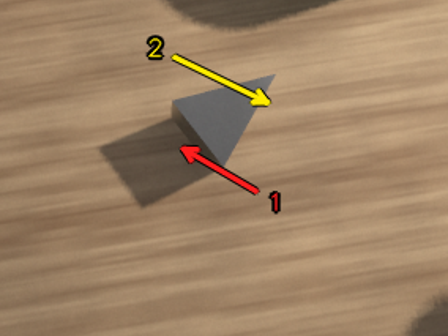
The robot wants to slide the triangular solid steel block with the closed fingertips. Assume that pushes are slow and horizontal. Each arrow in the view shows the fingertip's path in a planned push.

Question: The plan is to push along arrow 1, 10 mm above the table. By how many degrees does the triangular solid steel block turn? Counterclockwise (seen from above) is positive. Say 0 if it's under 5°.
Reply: -52
